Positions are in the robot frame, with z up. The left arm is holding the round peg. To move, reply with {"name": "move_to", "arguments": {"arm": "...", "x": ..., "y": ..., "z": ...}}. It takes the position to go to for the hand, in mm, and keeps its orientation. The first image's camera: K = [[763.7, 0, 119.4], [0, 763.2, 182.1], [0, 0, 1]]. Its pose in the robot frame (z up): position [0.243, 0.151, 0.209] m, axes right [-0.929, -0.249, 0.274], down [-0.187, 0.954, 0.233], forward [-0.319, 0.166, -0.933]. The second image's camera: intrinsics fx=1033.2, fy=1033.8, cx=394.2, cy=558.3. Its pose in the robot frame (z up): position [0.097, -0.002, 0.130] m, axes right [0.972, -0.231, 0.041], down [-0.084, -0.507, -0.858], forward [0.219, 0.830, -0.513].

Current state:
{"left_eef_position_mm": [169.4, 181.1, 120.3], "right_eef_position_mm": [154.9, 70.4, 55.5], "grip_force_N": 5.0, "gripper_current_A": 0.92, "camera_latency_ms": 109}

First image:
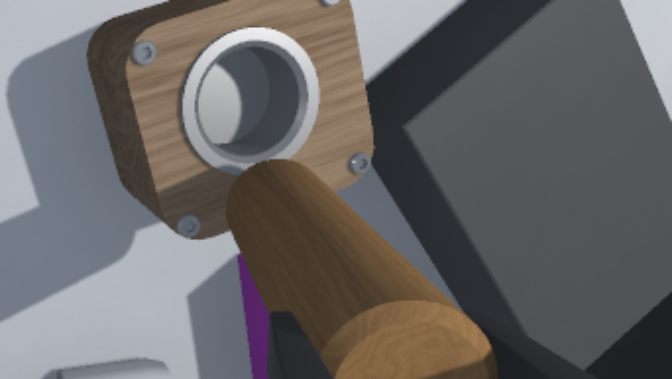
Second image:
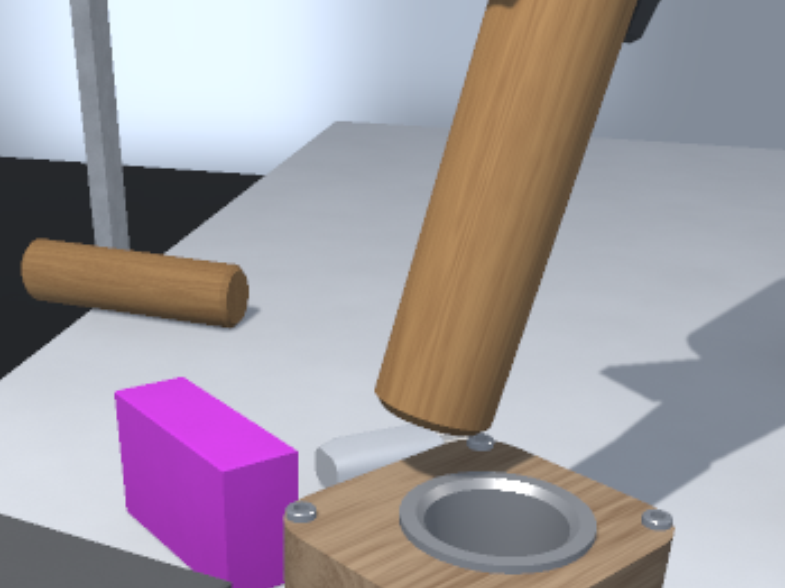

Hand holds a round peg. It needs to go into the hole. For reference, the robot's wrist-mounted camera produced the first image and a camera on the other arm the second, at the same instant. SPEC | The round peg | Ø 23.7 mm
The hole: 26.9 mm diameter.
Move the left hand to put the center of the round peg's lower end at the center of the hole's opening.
{"name": "move_to", "arguments": {"arm": "left", "x": 176.9, "y": 159.3, "z": 109.7}}
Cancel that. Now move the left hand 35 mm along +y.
{"name": "move_to", "arguments": {"arm": "left", "x": 169.4, "y": 216.1, "z": 120.3}}
